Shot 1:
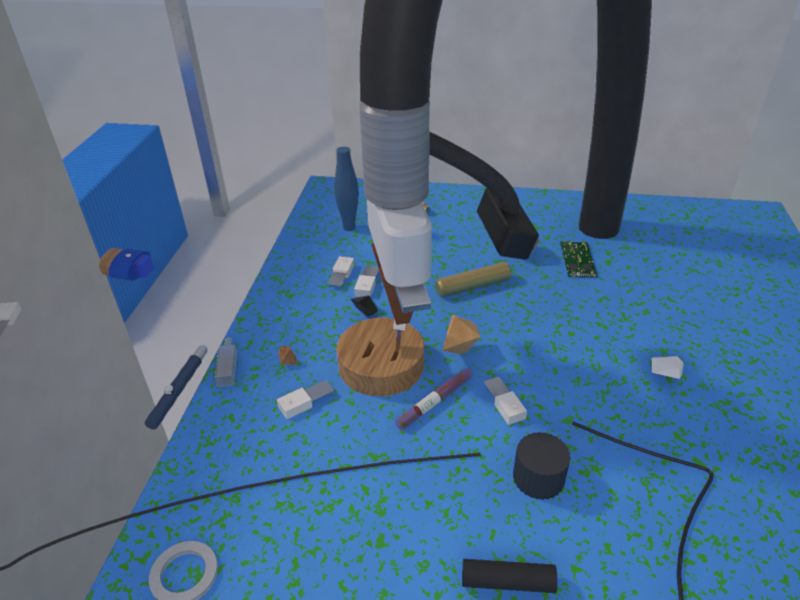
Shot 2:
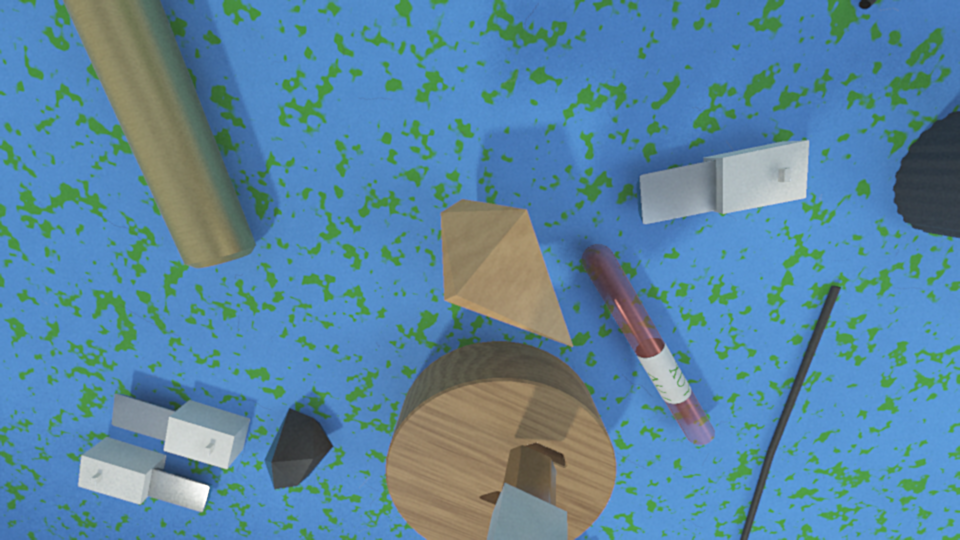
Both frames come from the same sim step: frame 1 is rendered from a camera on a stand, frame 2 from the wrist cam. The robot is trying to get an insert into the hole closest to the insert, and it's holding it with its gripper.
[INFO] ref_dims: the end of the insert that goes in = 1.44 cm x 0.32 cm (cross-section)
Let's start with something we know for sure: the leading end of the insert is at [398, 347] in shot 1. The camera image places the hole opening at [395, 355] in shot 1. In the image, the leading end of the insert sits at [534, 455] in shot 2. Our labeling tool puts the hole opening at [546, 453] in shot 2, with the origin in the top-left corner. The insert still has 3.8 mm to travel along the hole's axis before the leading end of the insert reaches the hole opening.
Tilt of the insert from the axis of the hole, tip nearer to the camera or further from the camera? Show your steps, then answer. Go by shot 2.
Tip at [534, 455]
20 mm back along its center line: [529, 508]
If it were straight, that would be at [545, 519]
The difference has a component of 11.1 px nearer to the camera
At about 3.13 px/mm, that's 11.1 / 3.13 = 3.5 mm
Its tail end leans asin(3.5 / 20) = 10° that way, so its tip points further from the camera
Final answer: Further
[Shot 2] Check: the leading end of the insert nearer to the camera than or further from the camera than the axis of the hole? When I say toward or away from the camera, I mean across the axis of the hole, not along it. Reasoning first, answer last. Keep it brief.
Shot 2: tip at [534, 455], hole at [546, 453]
Shot 1: tip at [398, 347], hole at [395, 355]
Let g be the gap along the axis, d the offset away from shot 2's camera, and s the offset to the right in shot 2
s ≈ -3.6 mm
In shot 2 it looks -0.2 mm out along the axis: 0.7 g + 0.71 d + 0.01 s = -0.2
In shot 1 it looks 6.0 mm out along the axis: 0.72 g - 0.24 d - 0.65 s = 6.0
Solving: g = 3.8 mm, d = -3.9 mm
Final answer: Nearer
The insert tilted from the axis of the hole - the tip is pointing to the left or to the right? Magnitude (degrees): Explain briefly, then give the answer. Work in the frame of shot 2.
Tip at [534, 455]
20 mm back along its center line: [529, 508]
If it were straight, that would be at [545, 519]
The difference has a component of 14.0 px to the left
At about 4.13 px/mm, that's 14.0 / 4.13 = 3.4 mm
Its tail end leans asin(3.4 / 20) = 10° that way, so its tip points to the right
Final answer: Right, 10°
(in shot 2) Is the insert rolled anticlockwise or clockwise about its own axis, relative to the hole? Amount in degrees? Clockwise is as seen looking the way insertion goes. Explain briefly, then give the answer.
Across its tip, its midline runs from [513, 445] to [556, 464]
Matched to the hole, that would run from [514, 443] to [554, 467]
So it's rolled about 9° anticlockwise
Final answer: Anticlockwise, 9°
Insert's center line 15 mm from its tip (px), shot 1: [399, 331]
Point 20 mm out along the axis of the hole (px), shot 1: [394, 337]
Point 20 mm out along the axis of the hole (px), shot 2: [559, 515]
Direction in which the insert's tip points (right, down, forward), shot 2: [0.21, -0.15, 0.97]
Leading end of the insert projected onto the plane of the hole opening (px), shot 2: [533, 445]
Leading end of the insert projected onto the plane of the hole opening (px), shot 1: [398, 351]
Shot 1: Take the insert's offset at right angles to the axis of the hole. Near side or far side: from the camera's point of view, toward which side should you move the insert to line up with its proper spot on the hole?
Near side
